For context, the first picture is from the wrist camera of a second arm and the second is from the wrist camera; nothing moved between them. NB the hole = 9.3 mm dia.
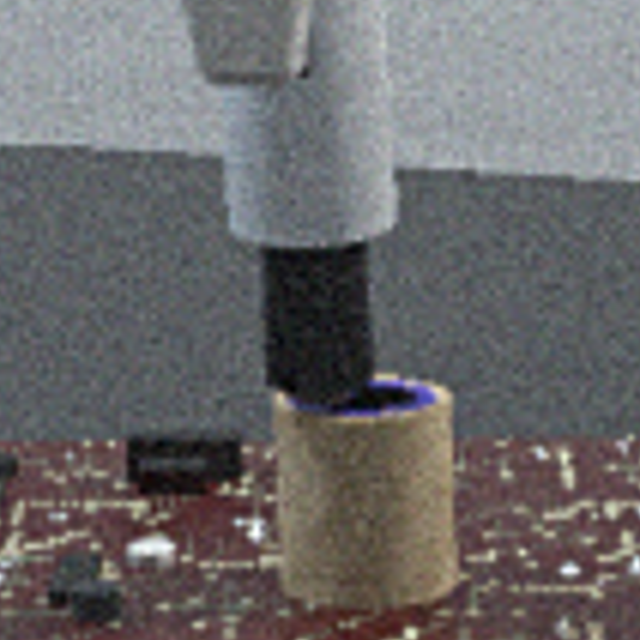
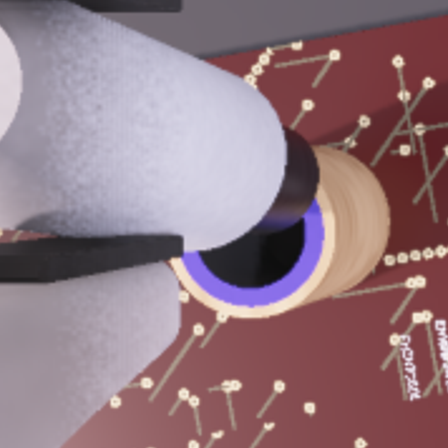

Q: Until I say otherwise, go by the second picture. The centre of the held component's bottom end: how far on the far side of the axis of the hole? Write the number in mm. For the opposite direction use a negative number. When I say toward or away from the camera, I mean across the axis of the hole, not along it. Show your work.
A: The second picture: tip at [270, 179], hole at [250, 232]
The first picture: tip at [321, 390], hole at [362, 397]
Let g be the gap along the axis, d the offset away from the second picture's camera, and s the offset downward in the second picture
s ≈ -4.0 mm
In the second picture it looks -2.2 mm out along the axis: 0.38 g + 0.93 d + 0.04 s = -2.2
In the first picture it looks 0.6 mm out along the axis: 0.97 g - 0.02 d + 0.23 s = 0.6
Solving: g = 1.5 mm, d = -2.8 mm
So: -2.8
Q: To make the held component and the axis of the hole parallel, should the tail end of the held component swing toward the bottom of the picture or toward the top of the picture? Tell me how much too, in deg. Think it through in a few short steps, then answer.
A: Tip at [270, 179]
30 mm back along its center line: [74, 125]
If it were straight, that would be at [76, 195]
The difference has a component of 69.5 px toward the top of the picture
At about 16.93 px/mm, that's 69.5 / 16.93 = 4.1 mm
Its tail end leans asin(4.1 / 30) = 8° that way, so its tip points toward the bottom of the picture
So: down, 8 deg
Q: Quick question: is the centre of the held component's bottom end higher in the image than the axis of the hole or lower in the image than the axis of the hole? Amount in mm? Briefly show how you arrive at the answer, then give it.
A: Tip at [270, 179], hole at [250, 232]
Gap along the axis ≈ 1.5 mm
Pushed straight in, it lands at [277, 179]
Its miss has a component of 49.3 px toward the top of the picture
Scale that way ≈ 12.22 px/mm
Offset = 49.3 / 12.22 = 4.0 mm
So: higher, 4.0 mm
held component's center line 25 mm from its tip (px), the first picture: [304, 84]
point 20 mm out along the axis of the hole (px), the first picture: [354, 150]
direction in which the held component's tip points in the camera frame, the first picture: [0.07, 0.98, 0.17]
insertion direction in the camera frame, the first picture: [0.03, 1.00, 0.04]
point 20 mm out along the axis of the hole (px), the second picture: [132, 252]
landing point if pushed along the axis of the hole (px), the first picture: [322, 409]
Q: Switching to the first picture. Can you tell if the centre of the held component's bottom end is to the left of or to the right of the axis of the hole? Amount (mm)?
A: left, 3.2 mm
